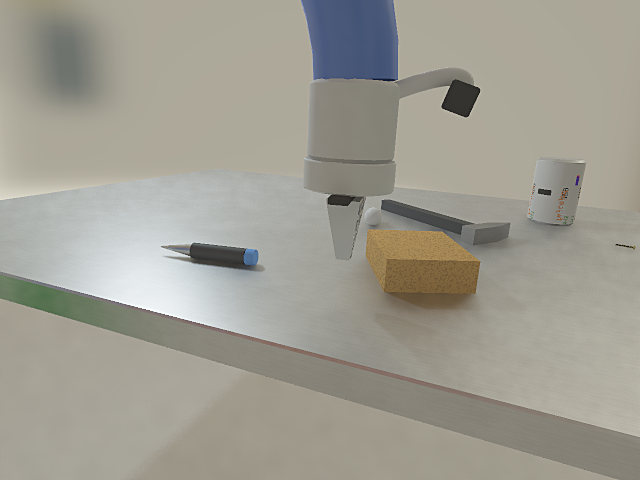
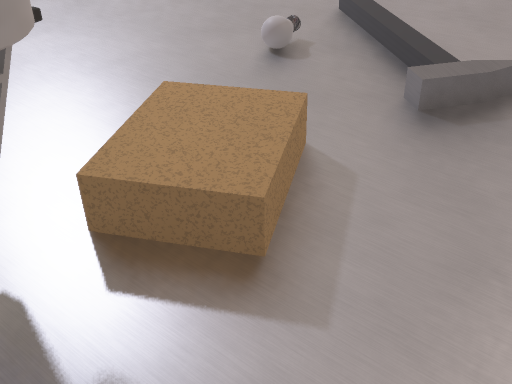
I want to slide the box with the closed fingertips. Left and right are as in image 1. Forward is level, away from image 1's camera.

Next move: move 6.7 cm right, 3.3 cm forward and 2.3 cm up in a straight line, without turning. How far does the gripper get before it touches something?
All the way
